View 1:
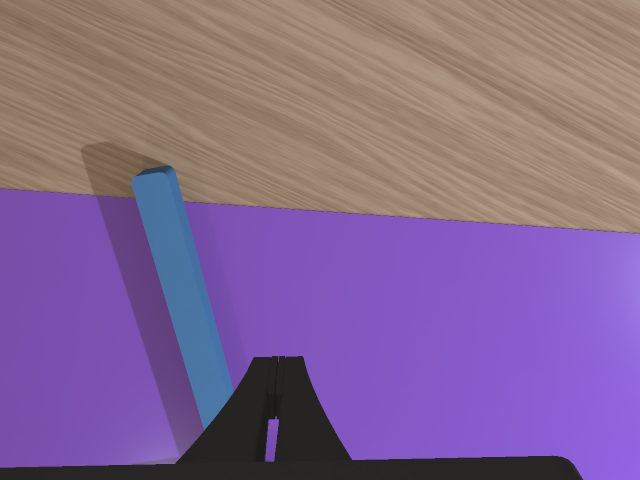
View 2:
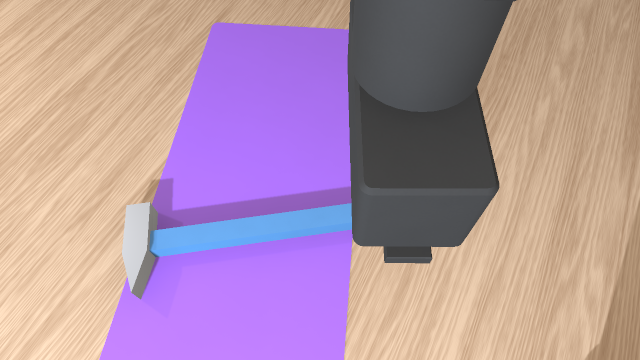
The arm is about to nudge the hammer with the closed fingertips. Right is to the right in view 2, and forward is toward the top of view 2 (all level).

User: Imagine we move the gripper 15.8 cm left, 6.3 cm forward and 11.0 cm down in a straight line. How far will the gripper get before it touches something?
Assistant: All the way
